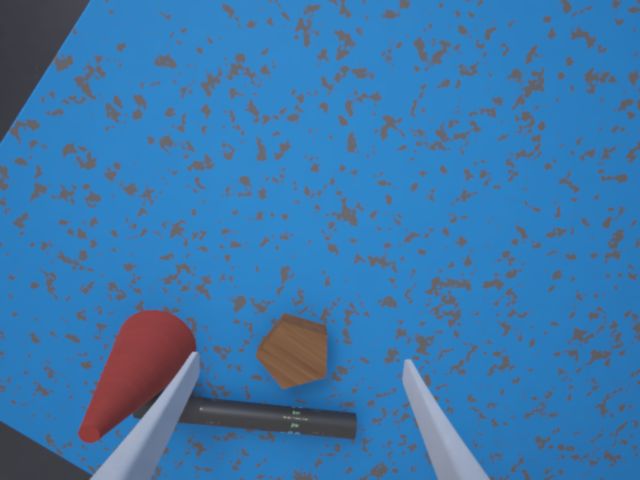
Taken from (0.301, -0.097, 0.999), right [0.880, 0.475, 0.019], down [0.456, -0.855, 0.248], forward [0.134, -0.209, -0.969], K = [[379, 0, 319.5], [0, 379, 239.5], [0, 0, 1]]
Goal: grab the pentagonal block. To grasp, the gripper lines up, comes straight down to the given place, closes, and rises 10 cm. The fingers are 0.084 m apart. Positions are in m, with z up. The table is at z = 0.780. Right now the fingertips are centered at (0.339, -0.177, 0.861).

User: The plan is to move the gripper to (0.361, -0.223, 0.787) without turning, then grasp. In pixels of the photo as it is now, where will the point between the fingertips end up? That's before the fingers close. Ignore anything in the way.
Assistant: (302, 370)

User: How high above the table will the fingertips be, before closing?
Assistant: 0.007 m

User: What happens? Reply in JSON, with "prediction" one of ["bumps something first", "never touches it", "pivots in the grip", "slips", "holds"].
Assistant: {"prediction": "holds"}

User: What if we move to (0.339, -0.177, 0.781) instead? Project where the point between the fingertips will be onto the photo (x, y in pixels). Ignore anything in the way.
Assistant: (305, 292)

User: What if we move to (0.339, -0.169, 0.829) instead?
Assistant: (311, 315)

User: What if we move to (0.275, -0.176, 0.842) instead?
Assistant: (176, 278)
